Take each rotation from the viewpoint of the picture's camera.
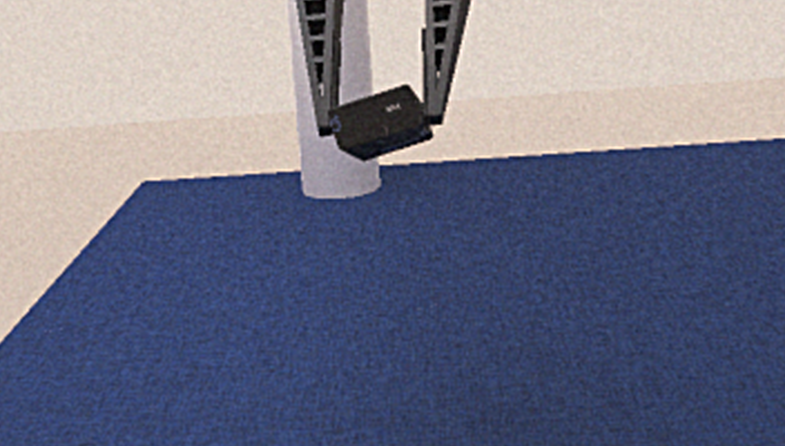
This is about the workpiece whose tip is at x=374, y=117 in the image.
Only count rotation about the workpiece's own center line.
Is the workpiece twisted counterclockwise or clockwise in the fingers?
Counterclockwise
